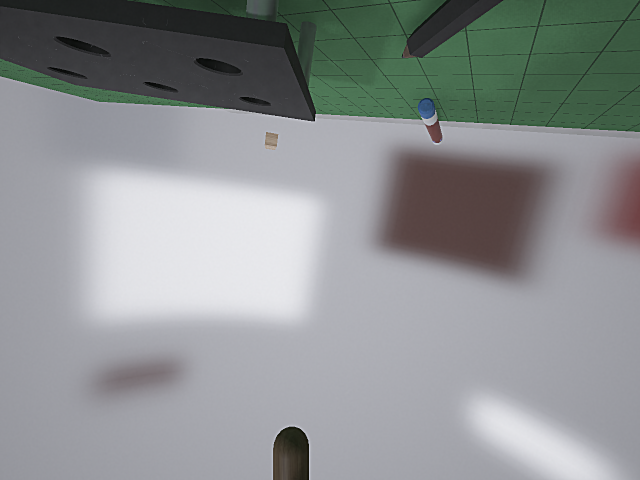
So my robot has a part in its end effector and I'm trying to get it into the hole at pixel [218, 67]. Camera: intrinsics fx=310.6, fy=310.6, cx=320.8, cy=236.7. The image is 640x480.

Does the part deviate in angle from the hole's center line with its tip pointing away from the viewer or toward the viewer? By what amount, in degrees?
Away, 13°
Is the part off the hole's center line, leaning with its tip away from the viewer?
Yes
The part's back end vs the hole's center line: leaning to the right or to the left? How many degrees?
Right, 7°
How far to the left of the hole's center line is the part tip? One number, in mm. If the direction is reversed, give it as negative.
-22.7
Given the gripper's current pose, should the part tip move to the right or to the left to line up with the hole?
Left
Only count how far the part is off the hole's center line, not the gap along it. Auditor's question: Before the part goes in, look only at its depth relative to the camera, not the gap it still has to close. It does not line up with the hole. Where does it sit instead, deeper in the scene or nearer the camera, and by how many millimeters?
Nearer the camera, 16.1 mm
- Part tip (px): (291, 429)
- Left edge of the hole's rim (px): (196, 62)
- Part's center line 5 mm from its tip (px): (291, 453)
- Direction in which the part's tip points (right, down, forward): [0.00, -1.00, 0.00]
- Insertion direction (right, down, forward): [0.15, -0.97, -0.19]
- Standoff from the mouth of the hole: 69.8 mm
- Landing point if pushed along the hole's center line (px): (348, 68)
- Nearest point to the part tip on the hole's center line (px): (193, 376)
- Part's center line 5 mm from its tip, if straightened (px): (288, 449)
